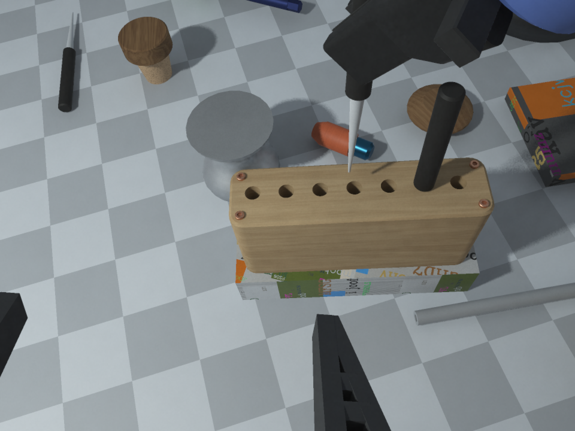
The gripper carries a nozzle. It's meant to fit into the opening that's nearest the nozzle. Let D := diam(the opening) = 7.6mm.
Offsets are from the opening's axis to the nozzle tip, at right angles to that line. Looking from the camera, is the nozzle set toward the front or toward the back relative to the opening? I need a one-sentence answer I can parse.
It is set toward the back.

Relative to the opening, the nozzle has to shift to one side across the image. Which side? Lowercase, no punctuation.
right

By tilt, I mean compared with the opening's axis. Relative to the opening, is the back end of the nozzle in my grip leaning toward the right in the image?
Yes

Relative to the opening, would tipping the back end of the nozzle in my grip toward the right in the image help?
No

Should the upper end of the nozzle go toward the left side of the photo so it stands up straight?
Yes

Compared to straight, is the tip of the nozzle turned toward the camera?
Yes
